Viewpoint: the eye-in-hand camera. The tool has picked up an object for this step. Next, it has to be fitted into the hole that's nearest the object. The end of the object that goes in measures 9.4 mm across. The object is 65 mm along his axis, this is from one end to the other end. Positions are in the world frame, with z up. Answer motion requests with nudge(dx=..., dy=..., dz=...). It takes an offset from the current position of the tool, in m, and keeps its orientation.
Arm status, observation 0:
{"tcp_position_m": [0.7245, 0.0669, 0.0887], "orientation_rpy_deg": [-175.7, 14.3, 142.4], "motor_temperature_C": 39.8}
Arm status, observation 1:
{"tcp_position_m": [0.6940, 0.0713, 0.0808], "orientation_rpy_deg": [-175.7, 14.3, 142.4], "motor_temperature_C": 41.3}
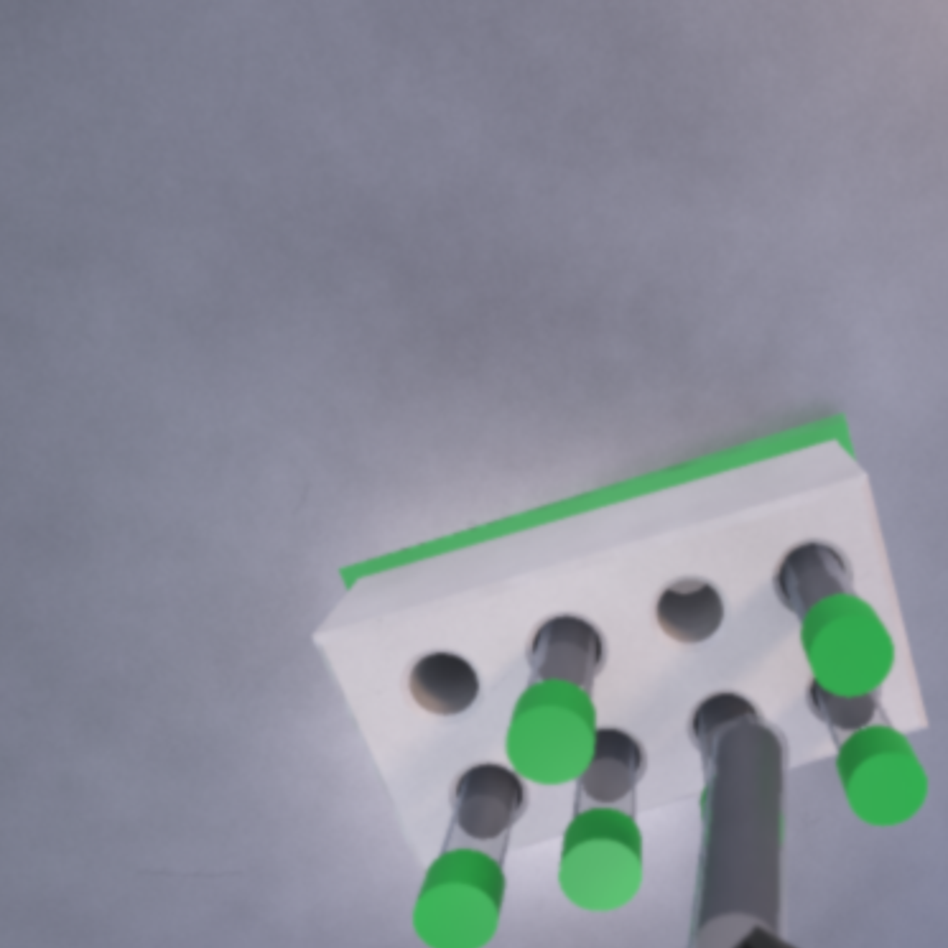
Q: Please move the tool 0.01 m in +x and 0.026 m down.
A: nudge(dx=0.0100, dy=0.0000, dz=-0.0260)
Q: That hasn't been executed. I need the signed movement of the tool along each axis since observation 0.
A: [-0.0305, 0.0044, -0.0079]
